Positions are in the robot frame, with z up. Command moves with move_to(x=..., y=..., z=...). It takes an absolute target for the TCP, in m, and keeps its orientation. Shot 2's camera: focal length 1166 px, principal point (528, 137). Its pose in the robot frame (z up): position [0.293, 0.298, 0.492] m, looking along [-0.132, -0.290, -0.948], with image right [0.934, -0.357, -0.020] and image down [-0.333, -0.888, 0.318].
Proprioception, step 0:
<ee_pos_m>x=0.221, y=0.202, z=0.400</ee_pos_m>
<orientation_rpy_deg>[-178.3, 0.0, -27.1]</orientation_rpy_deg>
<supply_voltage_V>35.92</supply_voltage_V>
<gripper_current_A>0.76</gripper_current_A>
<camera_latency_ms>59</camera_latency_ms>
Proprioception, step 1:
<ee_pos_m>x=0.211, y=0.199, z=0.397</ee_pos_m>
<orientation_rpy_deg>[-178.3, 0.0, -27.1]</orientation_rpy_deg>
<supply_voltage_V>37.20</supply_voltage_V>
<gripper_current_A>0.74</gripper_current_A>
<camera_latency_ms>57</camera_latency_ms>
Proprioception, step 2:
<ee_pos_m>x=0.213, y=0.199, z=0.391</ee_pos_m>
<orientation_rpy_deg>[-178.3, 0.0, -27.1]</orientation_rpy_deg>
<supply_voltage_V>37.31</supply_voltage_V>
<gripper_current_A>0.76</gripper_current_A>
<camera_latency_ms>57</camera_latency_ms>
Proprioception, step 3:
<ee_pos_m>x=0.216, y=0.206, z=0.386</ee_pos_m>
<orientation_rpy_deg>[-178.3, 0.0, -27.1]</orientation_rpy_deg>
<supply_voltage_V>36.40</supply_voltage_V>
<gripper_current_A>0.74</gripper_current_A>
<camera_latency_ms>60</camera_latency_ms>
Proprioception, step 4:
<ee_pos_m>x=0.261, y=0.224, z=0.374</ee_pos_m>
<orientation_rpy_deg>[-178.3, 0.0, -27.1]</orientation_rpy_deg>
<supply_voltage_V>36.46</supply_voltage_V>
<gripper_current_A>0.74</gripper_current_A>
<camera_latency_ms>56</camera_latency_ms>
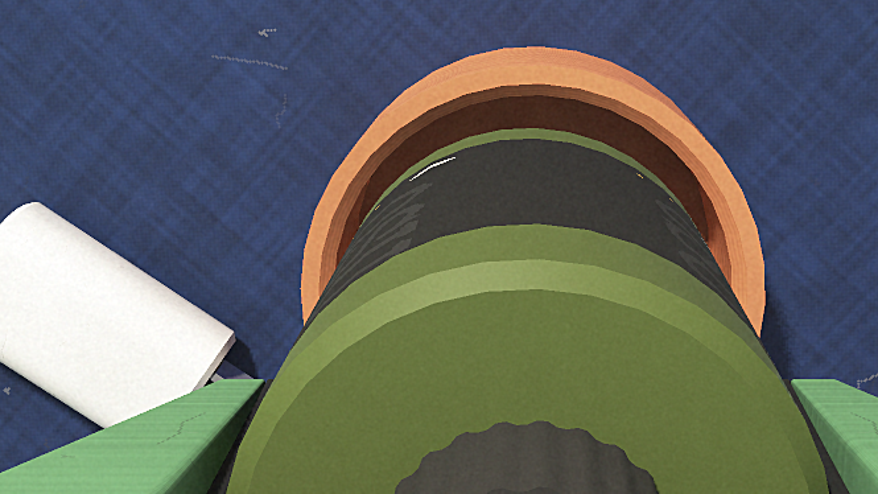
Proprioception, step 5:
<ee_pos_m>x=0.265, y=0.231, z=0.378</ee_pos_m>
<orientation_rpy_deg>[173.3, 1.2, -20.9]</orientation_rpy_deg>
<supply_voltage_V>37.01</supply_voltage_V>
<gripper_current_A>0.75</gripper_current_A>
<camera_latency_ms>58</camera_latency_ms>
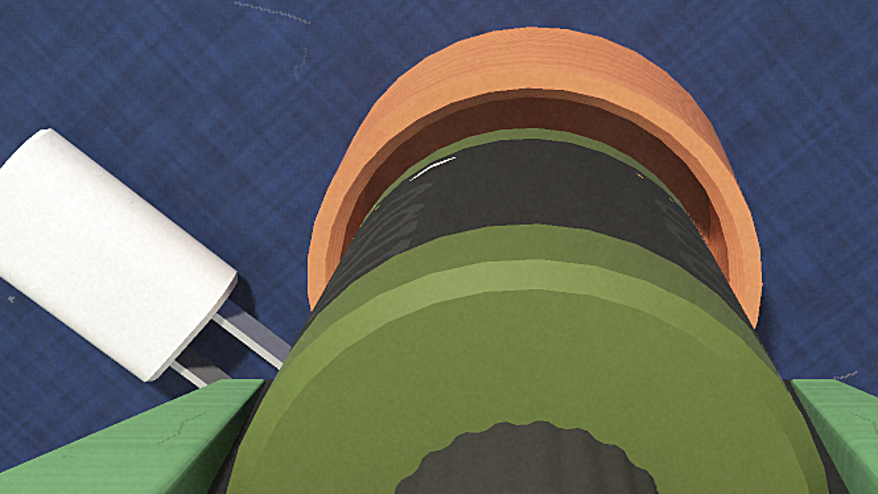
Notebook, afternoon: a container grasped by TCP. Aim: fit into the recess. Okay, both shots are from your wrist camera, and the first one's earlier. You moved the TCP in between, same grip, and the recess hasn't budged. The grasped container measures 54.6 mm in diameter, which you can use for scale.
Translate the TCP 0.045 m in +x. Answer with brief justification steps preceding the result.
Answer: Now at x=0.265, y=0.231, z=0.378
Move by x=0.045, y=0.000, z=0.000
x: 0.265 + 0.045 = 0.310
y: 0.231 + 0.000 = 0.231
z: 0.378 + 0.000 = 0.378
=> move_to(x=0.310, y=0.231, z=0.378)

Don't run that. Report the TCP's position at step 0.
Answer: x=0.221, y=0.202, z=0.400

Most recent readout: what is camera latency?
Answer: 58 ms

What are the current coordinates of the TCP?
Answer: x=0.265, y=0.231, z=0.378
